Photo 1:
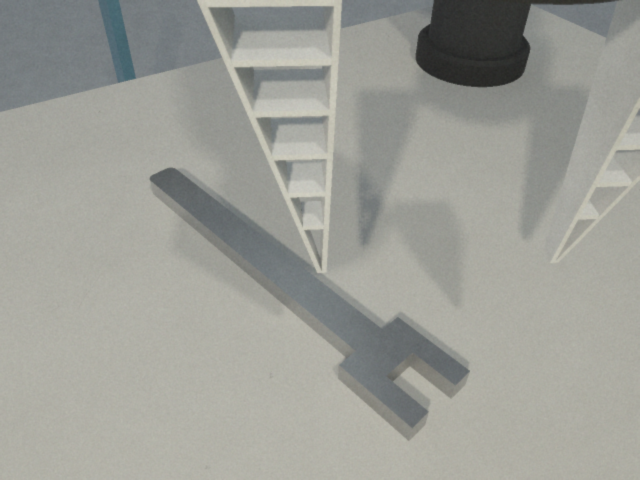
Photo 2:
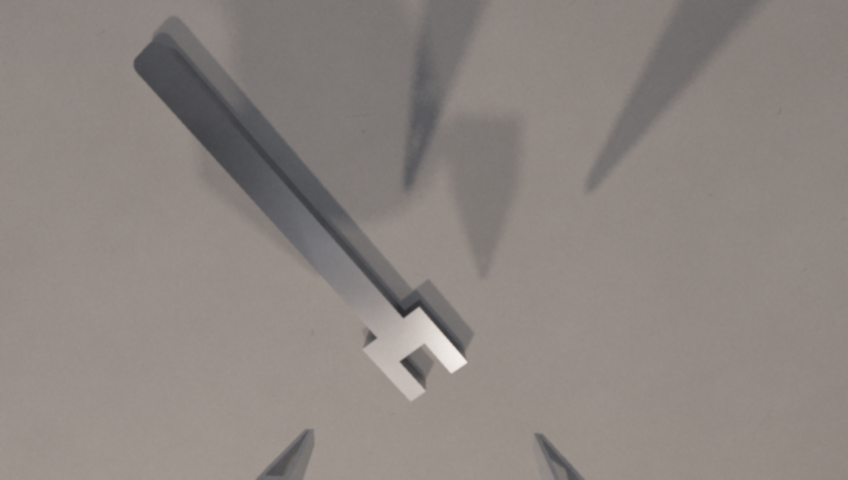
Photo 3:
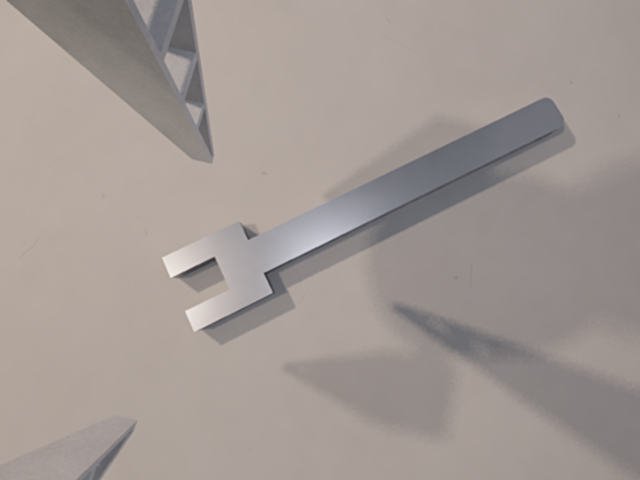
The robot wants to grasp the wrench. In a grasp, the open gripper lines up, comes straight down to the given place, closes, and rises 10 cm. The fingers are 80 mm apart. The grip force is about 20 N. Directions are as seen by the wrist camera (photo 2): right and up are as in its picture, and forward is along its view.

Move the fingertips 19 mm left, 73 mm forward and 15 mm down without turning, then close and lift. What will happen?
A finger catches its edge, and pushes it aside.

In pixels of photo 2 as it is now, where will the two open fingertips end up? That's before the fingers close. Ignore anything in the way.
(318, 394) and (460, 397)
